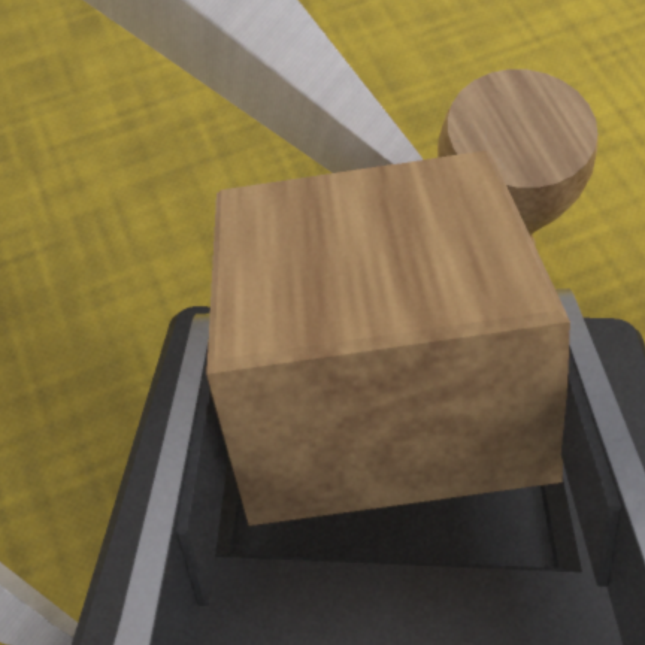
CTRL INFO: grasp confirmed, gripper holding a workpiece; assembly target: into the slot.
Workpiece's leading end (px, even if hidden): (386, 402)
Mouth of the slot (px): (392, 431)
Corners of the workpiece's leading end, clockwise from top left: (255, 339), (488, 306), (551, 482), (258, 523)
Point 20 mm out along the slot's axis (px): (399, 313)
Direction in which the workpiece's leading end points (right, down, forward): [0.13, 0.78, 0.61]
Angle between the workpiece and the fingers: 89 degrees
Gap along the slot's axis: 5 mm
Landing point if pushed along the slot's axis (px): (384, 426)
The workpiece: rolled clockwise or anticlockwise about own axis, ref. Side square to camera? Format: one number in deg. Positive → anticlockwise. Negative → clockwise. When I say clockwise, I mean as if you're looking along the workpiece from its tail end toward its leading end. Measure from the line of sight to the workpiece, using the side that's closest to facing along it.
2
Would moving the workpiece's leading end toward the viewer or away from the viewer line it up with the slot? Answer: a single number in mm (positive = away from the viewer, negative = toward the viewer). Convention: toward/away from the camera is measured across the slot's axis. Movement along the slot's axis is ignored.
-1
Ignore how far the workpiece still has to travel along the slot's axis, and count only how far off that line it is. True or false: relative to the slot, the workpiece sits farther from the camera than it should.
True
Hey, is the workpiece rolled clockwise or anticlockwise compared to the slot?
Anticlockwise
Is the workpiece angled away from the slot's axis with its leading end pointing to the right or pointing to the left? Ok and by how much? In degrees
7 degrees right
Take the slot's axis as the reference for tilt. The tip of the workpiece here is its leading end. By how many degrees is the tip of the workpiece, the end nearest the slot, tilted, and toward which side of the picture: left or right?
7° to the right
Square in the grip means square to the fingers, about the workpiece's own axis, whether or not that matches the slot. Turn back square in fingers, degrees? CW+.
+4°
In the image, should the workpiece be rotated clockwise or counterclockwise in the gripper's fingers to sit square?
clockwise
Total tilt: 7 degrees
